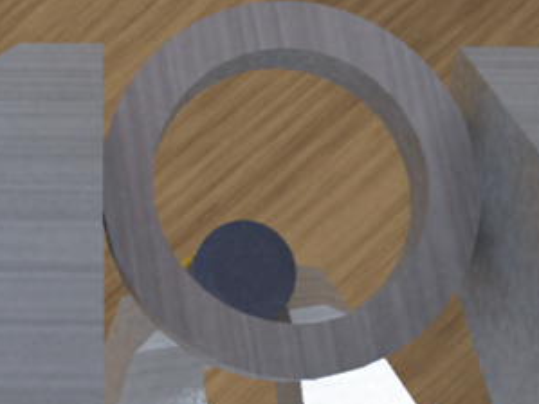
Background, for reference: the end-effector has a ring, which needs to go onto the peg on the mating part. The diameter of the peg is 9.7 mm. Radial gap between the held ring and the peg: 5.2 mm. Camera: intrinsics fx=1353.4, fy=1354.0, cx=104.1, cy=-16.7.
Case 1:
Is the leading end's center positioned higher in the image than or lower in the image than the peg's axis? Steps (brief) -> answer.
Leading end at (279, 195), peg at (246, 269)
Gap along the axis ≈ 24.3 mm
Pushed straight on, it lands at (246, 237)
Its miss has a component of 31.9 px toward the top of the picture
Scale that way ≈ 10.8 px/mm
Offset = 31.9 / 10.8 = 3.0 mm
Answer: Higher
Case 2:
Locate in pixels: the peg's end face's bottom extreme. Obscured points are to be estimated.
(248, 305)
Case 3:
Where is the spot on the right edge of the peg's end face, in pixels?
(281, 269)
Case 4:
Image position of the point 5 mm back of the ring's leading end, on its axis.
(288, 184)
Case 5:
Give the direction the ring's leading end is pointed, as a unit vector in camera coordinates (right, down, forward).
[-0.01, 0.31, 0.95]
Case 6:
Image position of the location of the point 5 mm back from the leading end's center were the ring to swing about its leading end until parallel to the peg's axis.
(288, 184)
